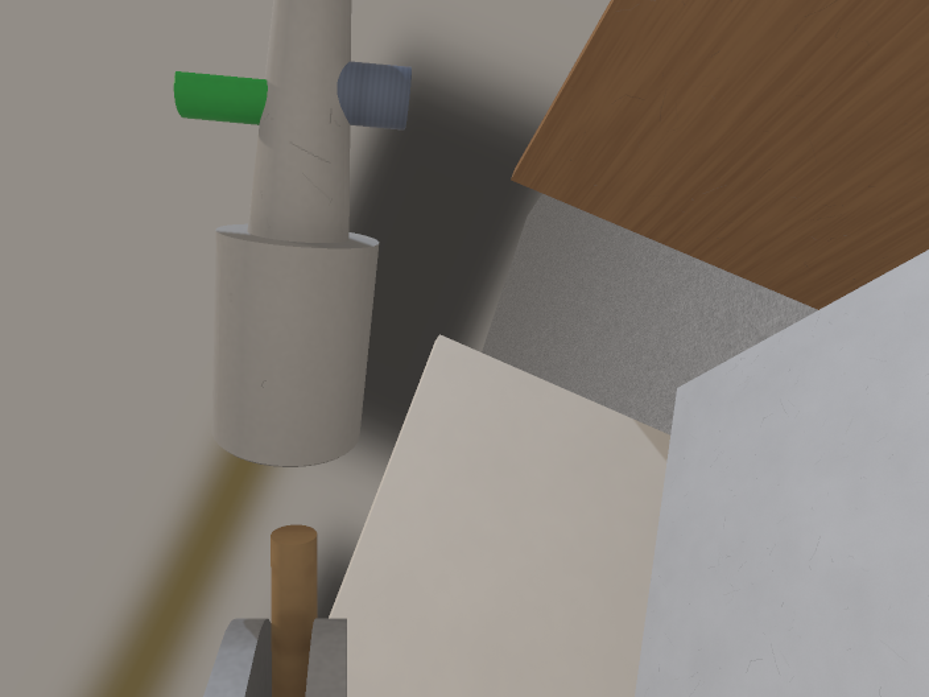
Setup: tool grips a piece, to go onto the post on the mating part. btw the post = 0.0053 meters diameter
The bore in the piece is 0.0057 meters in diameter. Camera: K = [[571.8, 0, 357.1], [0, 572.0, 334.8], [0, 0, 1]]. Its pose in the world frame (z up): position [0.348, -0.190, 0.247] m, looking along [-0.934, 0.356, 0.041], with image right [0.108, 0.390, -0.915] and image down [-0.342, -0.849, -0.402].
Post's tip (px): [294, 534]
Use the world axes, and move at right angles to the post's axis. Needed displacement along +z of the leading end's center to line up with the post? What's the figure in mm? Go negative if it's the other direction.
-0.9
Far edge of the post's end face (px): [293, 524]
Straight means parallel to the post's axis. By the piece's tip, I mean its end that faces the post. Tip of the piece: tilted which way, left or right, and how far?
3.5° to the left
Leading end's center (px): [286, 431]
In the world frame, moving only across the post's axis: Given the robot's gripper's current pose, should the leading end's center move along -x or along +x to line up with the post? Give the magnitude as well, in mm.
+x, 0.9 mm
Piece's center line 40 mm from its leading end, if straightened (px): [285, 65]
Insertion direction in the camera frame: [-0.01, 1.00, 0.09]
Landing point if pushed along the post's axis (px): [287, 530]
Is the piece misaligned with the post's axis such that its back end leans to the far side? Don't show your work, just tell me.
No
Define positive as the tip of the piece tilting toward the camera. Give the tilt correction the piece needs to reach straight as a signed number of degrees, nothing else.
12.1
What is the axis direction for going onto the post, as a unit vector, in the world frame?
[-0.42, -0.82, -0.39]
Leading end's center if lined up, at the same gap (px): [293, 433]
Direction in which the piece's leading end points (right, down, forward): [-0.09, 0.95, 0.29]
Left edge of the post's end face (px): [270, 535]
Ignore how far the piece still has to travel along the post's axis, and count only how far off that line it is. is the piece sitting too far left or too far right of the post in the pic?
too far left
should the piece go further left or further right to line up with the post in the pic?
further right
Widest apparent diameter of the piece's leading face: 147 px
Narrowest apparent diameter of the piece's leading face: 67 px
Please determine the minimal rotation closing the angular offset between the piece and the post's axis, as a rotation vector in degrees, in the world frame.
[3, -7, 10]
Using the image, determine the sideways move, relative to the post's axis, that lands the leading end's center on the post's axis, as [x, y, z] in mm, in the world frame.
[0.9, -0.1, -0.9]
